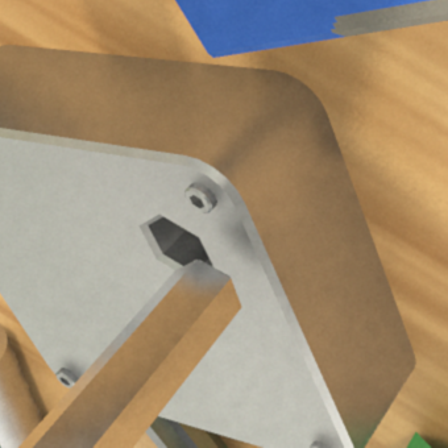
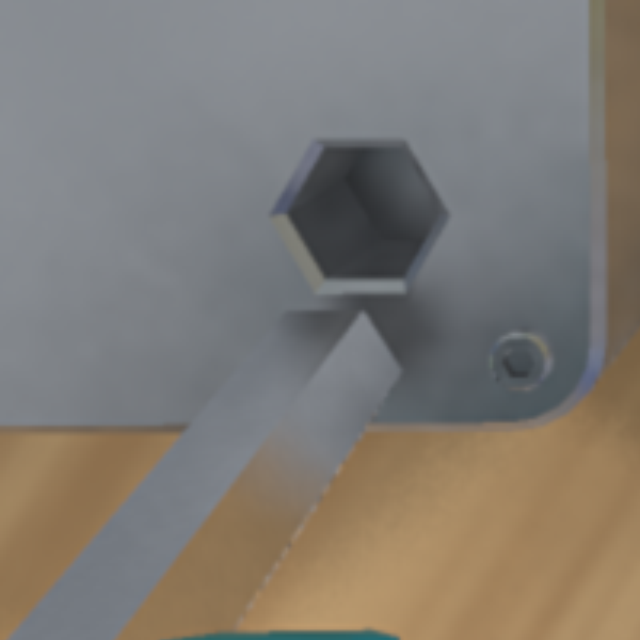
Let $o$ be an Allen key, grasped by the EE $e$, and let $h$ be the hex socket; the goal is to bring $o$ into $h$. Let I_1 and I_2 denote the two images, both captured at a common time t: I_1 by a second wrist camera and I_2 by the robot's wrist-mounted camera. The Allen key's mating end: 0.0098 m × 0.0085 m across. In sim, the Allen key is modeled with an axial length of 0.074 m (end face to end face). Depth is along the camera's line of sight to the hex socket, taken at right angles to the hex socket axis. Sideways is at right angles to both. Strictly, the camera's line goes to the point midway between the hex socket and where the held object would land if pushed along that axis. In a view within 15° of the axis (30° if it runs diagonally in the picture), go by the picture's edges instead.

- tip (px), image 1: [211, 285]
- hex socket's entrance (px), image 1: [177, 248]
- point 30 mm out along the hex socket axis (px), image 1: [6, 428]
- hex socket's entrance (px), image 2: [359, 216]
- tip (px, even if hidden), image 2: [329, 367]
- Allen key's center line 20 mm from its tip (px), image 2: [221, 512]
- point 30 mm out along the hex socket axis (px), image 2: [159, 347]
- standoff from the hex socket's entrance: 4.3 mm
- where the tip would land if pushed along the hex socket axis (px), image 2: [352, 348]
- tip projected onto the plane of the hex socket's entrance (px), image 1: [231, 262]
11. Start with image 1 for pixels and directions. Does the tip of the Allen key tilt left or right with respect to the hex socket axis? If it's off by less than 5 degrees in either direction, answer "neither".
neither
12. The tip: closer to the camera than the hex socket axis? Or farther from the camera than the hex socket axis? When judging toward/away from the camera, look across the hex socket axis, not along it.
closer
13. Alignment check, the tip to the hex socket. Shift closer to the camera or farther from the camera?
farther
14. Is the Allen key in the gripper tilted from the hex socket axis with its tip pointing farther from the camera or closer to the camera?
farther
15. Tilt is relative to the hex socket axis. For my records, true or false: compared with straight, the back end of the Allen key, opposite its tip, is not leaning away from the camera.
True
